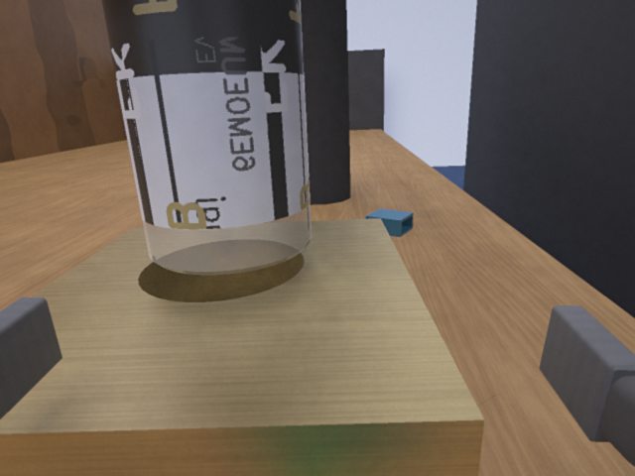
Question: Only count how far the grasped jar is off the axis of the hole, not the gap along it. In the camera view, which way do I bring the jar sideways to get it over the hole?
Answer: To the left

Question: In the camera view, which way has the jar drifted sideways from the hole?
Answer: To the right

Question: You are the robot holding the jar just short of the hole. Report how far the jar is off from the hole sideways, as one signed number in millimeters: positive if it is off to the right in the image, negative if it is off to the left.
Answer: +4.3 mm
